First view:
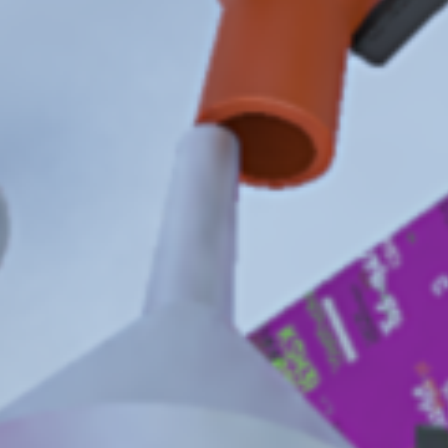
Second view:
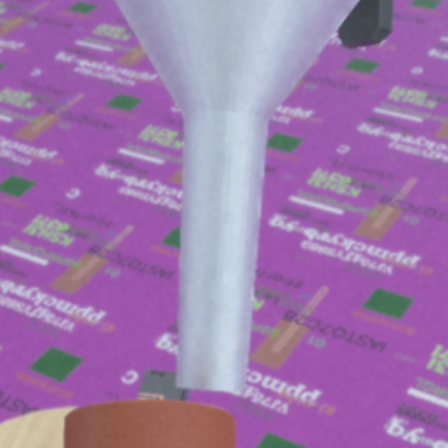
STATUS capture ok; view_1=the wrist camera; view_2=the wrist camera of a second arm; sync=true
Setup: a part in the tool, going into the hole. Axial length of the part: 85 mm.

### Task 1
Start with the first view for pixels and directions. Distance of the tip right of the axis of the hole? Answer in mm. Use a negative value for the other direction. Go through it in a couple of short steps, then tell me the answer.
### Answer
Tip at [208, 149], hole at [263, 147]
Gap along the axis ≈ 4.7 mm
Pushed straight in, it lands at [213, 127]
Its miss has a component of 52.7 px left
Scale that way ≈ 6.03 px/mm
Offset = 52.7 / 6.03 = 8.7 mm
Answer: -8.7
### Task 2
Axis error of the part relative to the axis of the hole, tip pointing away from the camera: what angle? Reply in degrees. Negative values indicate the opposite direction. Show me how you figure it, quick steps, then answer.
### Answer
If it were straight, the part would be seen about 53° from end-on
It's seen about 38° from end-on
Its rear end leans 53 - 38 = 15° closer to the camera, so its tip points farther from the camera
Answer: 15
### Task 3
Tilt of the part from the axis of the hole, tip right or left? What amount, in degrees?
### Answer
Left, 4°
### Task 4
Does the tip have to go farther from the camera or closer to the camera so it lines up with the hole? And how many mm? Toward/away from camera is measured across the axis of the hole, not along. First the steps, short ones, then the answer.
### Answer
The first view: tip at [208, 149], hole at [263, 147]
The second view: tip at [210, 389], hole at [149, 417]
Let g be the gap along the axis, d the offset away from the first view's camera, and s the offset to the right in the first view
s ≈ -8.7 mm
In the first view it looks 1.9 mm out along the axis: 0.79 g + 0.61 d + 0.02 s = 1.9
In the second view it looks 4.2 mm out along the axis: 0.98 g - 0.18 d + 0.1 s = 4.2
Solving: g = 4.7 mm, d = -2.7 mm
Answer: Farther, 2.7 mm
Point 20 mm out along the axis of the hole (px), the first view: [244, 247]
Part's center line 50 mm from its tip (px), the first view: [178, 394]
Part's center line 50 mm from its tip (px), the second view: [229, 55]
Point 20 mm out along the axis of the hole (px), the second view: [149, 284]
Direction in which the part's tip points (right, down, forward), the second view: [-0.07, 0.99, -0.13]
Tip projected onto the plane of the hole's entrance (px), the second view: [211, 421]
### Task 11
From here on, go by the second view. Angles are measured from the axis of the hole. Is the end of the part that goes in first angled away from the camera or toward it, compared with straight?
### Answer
away
